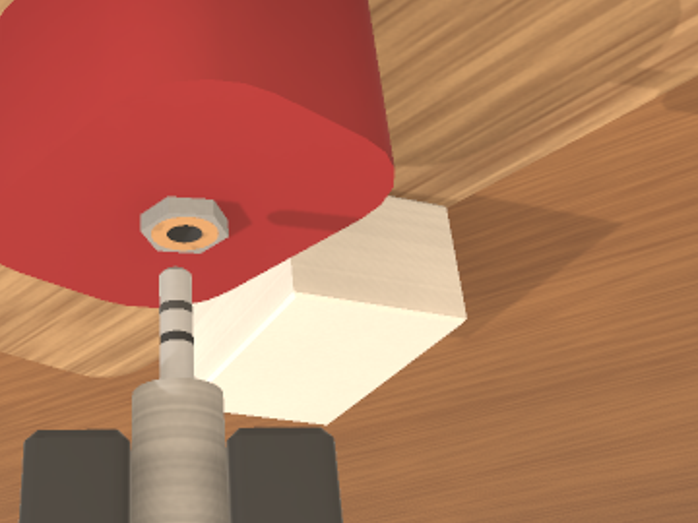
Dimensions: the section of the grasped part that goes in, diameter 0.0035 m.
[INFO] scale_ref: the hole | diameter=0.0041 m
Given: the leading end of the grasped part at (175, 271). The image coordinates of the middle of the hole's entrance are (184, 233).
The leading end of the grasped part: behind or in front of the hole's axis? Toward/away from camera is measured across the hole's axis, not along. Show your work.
Tip at (175, 271), hole at (184, 233)
Gap along the axis ≈ 6.4 mm
Pushed straight in, it lands at (174, 221)
Its miss has a component of 12.8 px toward the viewer
Scale that way ≈ 4.41 px/mm
Offset = 12.8 / 4.41 = 2.9 mm
Answer: In front
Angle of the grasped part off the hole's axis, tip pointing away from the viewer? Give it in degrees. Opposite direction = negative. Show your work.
If it were straight, the grasped part would be seen about 62° from end-on
It's seen about 63° from end-on
Its rear end leans 63 - 62 = 1° away from the viewer, so its tip points toward the viewer
Answer: -1
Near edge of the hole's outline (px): (184, 224)
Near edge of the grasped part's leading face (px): (175, 266)
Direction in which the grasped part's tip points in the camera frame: [0.00, -0.82, 0.58]
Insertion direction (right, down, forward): [0.00, -0.82, 0.58]
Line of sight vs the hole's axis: 60°
